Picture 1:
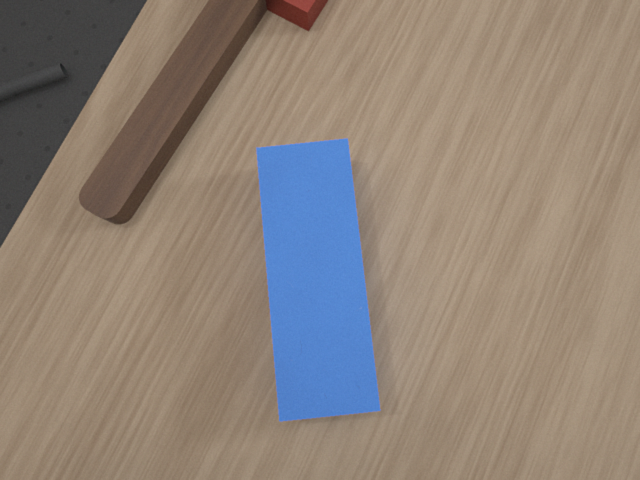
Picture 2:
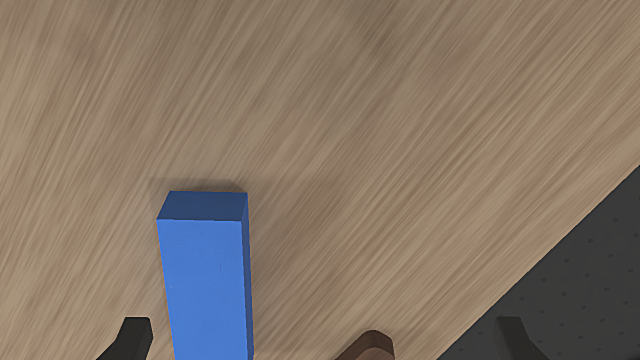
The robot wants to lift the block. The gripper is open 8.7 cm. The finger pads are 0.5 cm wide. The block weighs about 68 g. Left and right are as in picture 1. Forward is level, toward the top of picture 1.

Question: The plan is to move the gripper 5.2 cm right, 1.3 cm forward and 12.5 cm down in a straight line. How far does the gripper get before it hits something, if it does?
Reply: About 11.5 cm
